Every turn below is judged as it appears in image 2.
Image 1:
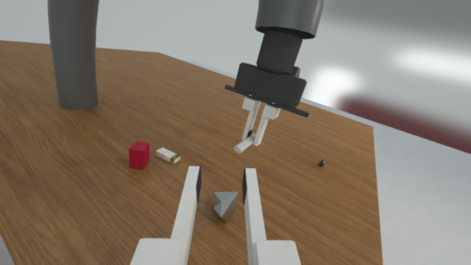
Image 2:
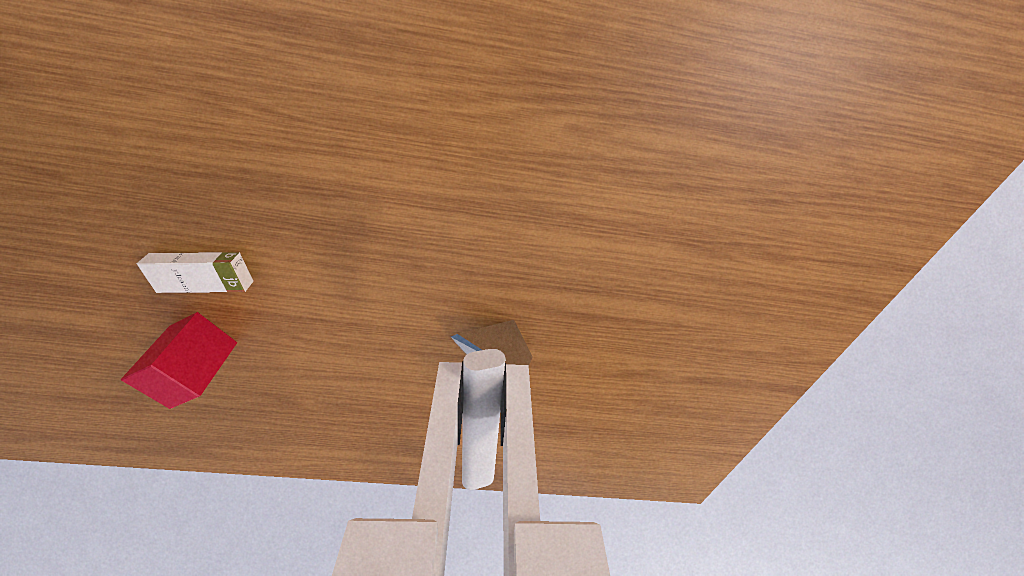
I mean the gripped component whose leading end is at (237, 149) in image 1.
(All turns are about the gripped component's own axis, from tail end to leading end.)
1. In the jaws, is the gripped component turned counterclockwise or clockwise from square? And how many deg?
Counterclockwise, 18°
